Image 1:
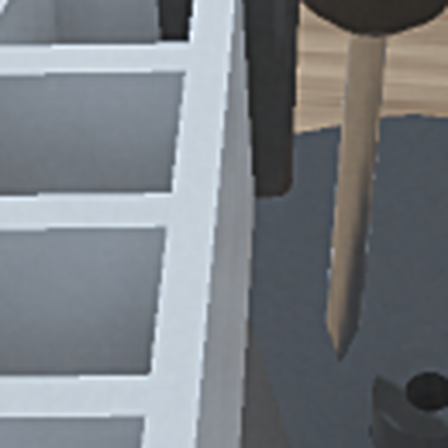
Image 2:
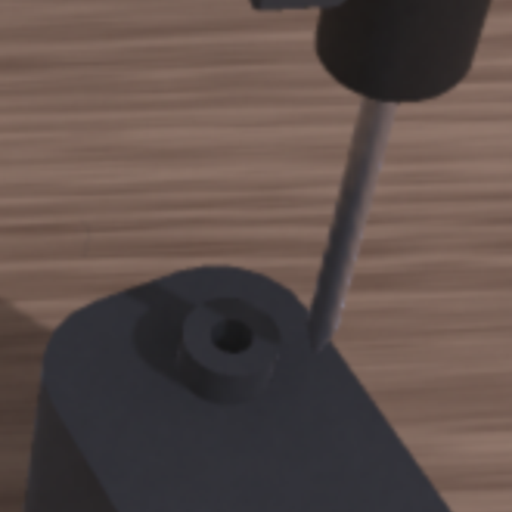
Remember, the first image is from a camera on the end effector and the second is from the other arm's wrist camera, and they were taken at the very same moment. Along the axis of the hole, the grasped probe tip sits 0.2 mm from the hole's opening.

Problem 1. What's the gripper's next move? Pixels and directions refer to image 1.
Tilt the grasped probe's tail end 3° to the left, pivoting on its tip. Move the grasped probe 0.70 cm to the right and 0.28 cm toward the viewer. Then push it straight in.
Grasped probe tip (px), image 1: (340, 359)
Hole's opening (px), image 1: (430, 391)
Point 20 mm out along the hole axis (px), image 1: (439, 194)
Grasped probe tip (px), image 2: (314, 353)
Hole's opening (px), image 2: (231, 336)
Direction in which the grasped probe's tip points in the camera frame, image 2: [0.03, 0.50, 0.87]
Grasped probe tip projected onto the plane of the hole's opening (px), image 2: (314, 354)
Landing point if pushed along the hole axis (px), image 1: (340, 360)

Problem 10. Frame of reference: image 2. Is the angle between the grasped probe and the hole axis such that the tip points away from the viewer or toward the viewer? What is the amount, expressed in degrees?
Away, 1°
